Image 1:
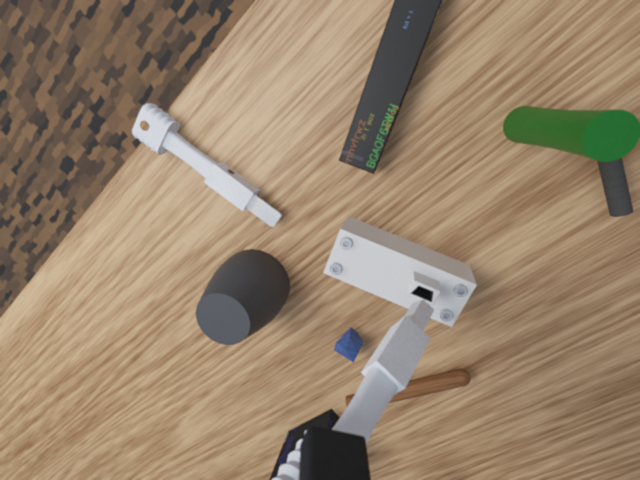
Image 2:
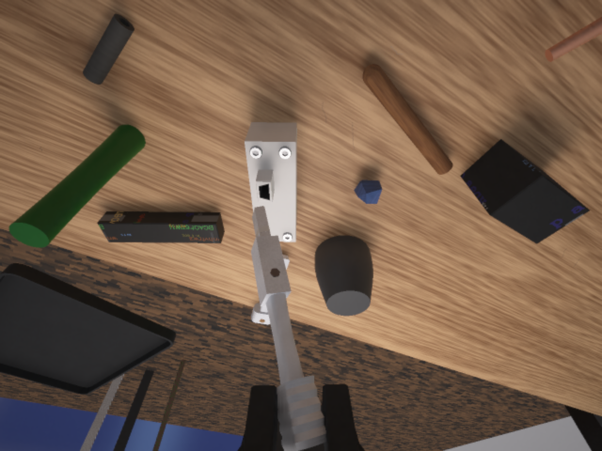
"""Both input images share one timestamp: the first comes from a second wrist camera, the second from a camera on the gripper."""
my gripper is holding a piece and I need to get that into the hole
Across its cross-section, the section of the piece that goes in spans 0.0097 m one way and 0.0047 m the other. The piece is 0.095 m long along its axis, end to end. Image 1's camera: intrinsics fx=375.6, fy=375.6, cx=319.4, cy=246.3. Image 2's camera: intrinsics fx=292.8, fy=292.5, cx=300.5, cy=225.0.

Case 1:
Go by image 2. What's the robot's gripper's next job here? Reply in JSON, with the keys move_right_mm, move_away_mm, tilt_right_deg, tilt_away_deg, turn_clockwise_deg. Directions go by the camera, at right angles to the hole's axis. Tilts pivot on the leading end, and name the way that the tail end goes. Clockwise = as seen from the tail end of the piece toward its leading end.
{"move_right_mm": 1.5, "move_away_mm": -0.7, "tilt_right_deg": -18, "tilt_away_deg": -12, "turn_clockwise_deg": -16}
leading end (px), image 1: (425, 306)
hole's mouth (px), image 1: (423, 293)
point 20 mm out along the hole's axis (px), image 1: (425, 314)
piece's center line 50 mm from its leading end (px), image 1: (377, 388)
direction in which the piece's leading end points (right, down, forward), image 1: [0.53, -0.43, 0.73]
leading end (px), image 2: (257, 211)
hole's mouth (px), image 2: (264, 192)
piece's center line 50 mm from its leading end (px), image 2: (277, 308)
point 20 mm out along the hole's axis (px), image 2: (259, 215)
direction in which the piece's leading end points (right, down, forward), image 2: [-0.24, -0.81, 0.54]
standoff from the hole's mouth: 1.58 cm
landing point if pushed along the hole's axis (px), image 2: (261, 192)
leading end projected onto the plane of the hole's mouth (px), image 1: (424, 290)
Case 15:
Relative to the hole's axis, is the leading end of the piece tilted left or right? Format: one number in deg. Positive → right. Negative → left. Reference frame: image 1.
20
